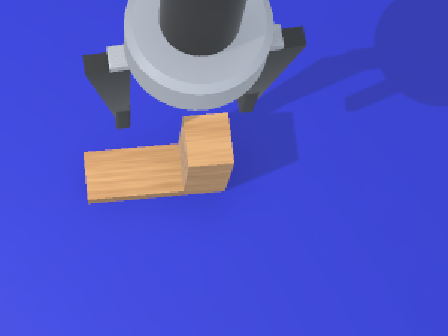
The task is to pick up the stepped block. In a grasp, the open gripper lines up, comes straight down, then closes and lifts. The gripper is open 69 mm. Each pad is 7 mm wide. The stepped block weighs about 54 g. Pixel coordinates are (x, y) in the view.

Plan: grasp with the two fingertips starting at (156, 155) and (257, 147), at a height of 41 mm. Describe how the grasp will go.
It's held firmly, and lifts cleanly.
